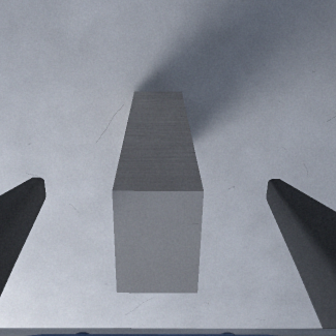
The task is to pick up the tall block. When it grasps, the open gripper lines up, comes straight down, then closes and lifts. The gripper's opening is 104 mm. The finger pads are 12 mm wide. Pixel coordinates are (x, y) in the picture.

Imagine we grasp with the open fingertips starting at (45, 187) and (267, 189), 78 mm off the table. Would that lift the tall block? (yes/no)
yes
